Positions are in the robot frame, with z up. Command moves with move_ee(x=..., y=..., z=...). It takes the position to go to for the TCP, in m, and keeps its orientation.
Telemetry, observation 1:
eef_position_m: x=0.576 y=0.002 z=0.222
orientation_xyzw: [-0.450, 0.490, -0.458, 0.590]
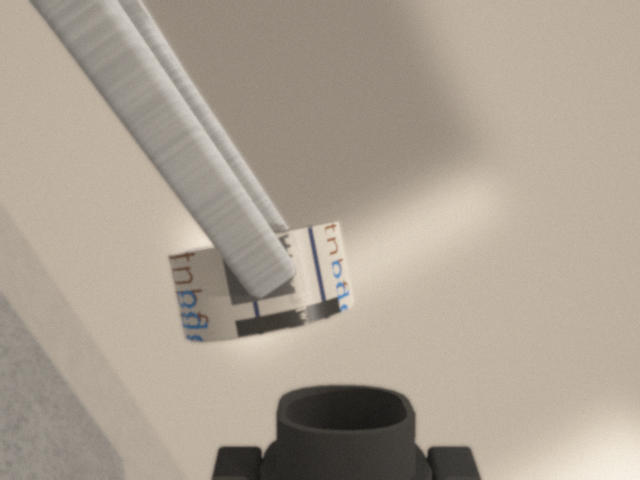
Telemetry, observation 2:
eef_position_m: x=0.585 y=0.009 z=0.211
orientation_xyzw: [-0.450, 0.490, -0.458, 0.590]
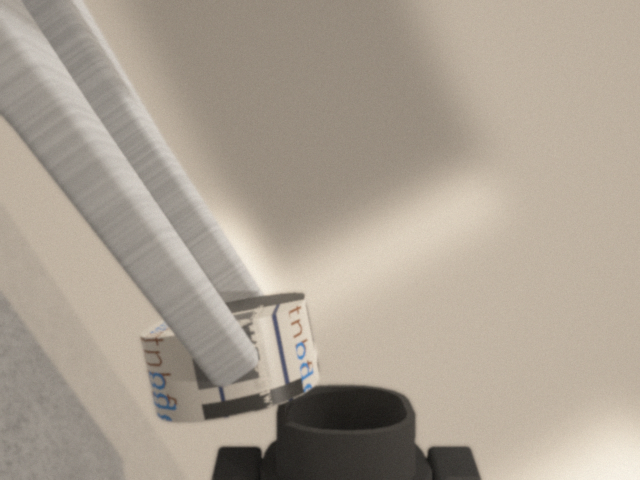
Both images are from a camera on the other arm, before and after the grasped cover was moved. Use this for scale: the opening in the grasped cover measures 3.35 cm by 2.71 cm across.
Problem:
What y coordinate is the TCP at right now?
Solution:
0.009
